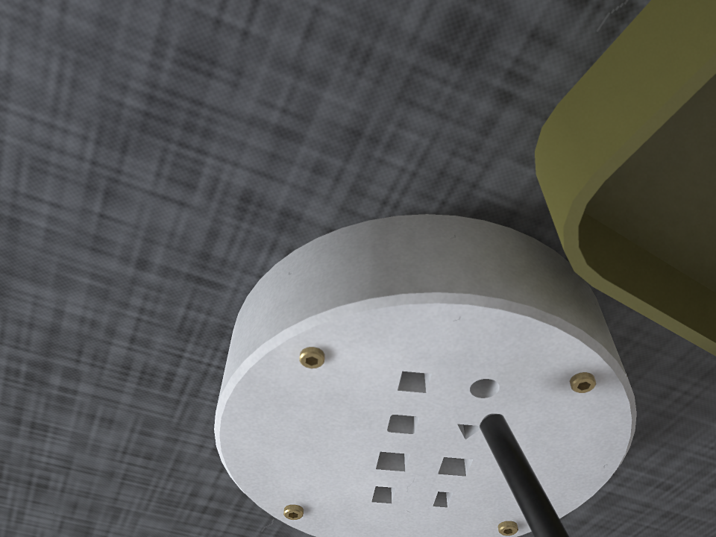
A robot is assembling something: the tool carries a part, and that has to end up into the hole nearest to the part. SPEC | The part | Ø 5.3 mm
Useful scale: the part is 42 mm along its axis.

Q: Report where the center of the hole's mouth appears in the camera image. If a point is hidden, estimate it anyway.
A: (484, 388)
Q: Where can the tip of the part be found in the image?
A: (490, 419)
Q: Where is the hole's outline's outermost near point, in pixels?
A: (482, 379)
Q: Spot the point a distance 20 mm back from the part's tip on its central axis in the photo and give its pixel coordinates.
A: (536, 507)
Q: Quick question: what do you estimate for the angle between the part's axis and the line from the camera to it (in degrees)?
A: 57°
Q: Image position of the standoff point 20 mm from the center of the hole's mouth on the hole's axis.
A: (499, 472)
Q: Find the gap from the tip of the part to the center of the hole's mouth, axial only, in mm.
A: 8.0 mm
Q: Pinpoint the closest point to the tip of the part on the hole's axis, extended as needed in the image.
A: (490, 420)
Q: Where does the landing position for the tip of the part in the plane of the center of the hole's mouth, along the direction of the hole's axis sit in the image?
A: (484, 387)
